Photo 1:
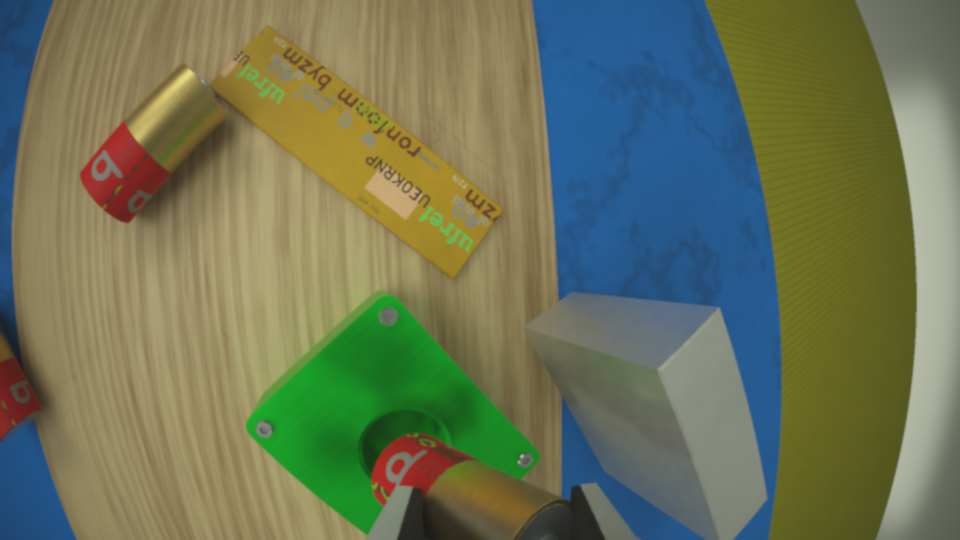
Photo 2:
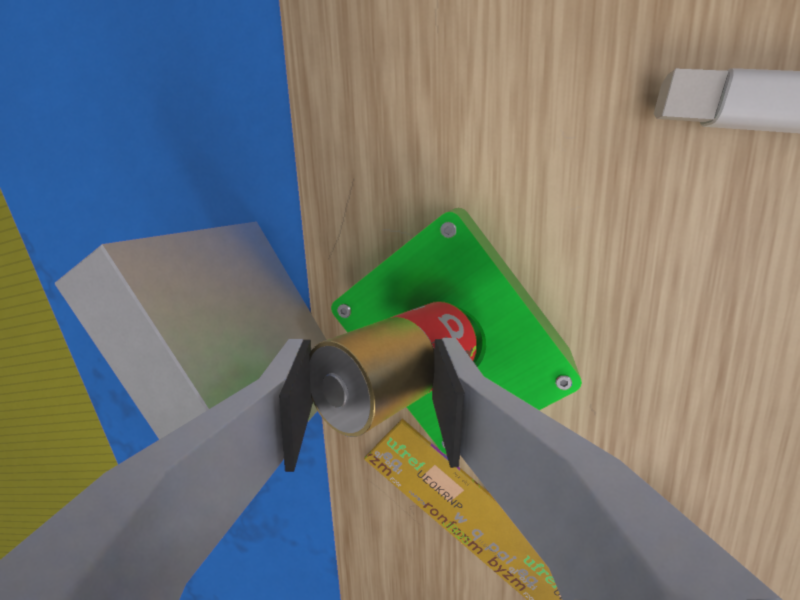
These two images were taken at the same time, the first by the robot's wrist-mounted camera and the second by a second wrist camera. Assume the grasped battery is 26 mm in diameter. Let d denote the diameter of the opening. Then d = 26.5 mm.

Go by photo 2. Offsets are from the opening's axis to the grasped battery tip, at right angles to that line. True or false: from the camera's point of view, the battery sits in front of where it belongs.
True
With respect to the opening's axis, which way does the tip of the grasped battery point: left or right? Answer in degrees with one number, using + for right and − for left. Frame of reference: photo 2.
23.5
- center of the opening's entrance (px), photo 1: (405, 450)
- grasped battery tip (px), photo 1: (409, 472)
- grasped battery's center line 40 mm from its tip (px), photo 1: (508, 533)
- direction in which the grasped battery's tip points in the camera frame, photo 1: [-0.68, -0.02, 0.73]
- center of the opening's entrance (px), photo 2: (445, 342)
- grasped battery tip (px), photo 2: (443, 338)
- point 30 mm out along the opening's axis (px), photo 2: (430, 379)
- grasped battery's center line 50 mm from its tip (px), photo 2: (336, 389)
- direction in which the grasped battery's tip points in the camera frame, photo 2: [0.63, -0.20, 0.75]
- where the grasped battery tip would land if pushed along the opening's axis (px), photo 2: (446, 331)
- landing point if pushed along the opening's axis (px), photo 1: (406, 463)
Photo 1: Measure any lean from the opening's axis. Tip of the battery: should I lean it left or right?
Right.
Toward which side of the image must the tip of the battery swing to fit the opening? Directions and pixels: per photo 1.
Right
